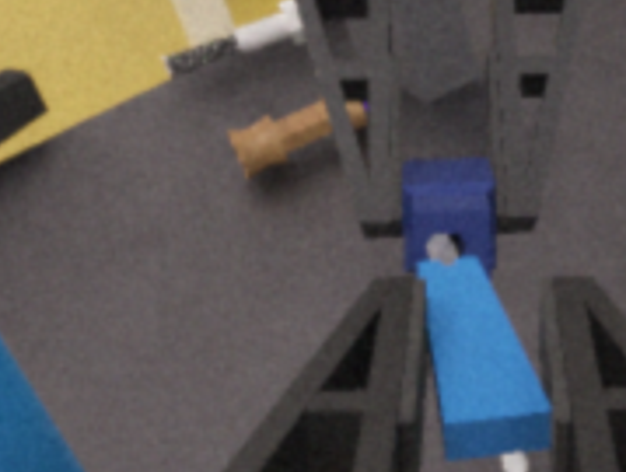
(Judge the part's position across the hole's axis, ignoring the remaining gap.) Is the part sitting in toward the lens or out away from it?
in
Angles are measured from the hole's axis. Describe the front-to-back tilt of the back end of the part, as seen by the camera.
Leaning away from the camera
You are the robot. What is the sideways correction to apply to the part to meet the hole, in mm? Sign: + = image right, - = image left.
+1.6 mm
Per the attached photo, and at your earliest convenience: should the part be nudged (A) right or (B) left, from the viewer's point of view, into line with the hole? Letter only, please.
A
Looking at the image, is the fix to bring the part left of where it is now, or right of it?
The fix is to bring it right.
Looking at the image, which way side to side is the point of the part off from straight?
Left
